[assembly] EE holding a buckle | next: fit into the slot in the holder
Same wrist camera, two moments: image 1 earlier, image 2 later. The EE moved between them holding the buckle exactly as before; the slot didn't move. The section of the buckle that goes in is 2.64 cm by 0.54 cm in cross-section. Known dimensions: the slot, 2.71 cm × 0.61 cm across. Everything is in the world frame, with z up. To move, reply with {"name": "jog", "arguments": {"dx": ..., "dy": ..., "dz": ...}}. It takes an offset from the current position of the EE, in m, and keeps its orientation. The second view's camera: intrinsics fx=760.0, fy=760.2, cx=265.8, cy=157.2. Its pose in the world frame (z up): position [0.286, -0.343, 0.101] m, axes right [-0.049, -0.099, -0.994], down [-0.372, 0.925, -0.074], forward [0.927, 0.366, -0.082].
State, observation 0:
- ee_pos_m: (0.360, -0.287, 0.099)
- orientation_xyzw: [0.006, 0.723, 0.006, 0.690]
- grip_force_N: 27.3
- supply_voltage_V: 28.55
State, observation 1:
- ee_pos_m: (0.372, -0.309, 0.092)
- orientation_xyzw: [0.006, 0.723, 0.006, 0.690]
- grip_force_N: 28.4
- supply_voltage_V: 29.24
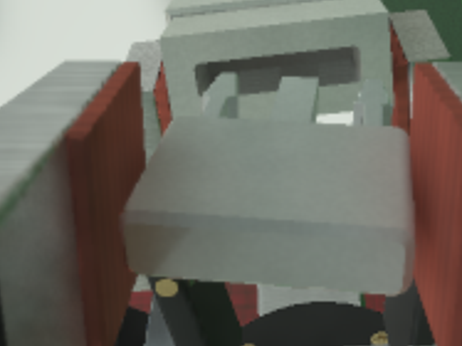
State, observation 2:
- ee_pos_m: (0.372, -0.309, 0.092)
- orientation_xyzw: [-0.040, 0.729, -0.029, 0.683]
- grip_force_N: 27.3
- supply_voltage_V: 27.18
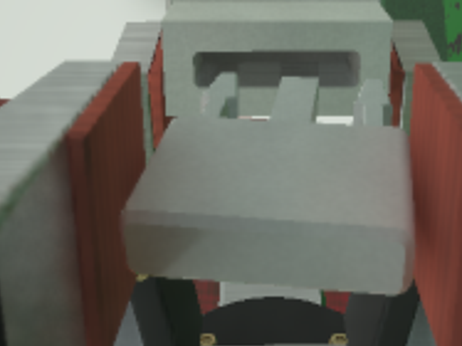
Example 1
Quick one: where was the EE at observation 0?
(0.360, -0.287, 0.099)
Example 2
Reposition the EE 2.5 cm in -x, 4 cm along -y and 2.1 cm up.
{"name": "jog", "arguments": {"dx": -0.025, "dy": -0.040, "dz": 0.021}}
